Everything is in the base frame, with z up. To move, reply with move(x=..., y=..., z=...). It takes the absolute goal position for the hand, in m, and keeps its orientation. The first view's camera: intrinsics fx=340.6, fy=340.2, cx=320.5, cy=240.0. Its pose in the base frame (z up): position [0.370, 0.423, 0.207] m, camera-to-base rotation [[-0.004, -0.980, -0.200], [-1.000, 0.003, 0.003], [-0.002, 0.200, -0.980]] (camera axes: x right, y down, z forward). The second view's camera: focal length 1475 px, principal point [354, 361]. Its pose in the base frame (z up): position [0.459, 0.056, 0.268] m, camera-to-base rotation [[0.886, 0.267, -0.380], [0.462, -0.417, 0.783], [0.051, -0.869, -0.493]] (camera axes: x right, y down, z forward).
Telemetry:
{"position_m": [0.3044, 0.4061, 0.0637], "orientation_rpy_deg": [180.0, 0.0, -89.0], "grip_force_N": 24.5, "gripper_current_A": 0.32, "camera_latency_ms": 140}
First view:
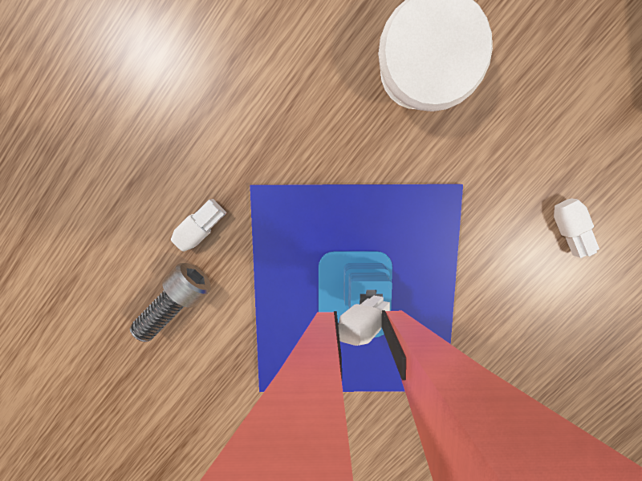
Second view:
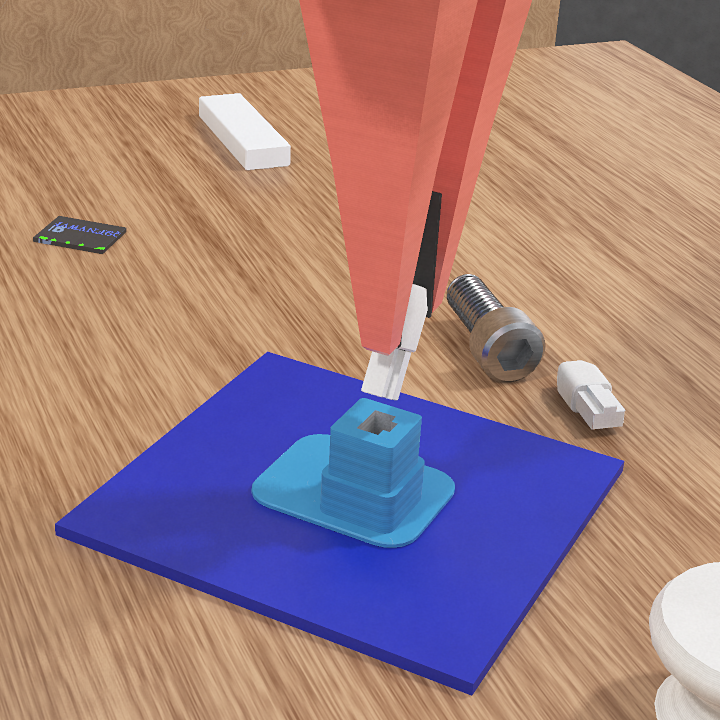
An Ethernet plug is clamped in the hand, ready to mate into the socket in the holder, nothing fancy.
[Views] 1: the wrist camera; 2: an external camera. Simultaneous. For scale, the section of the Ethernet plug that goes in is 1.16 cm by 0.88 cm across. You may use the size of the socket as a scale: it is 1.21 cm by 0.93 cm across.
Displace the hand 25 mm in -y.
move(x=0.3044, y=0.3811, z=0.0637)
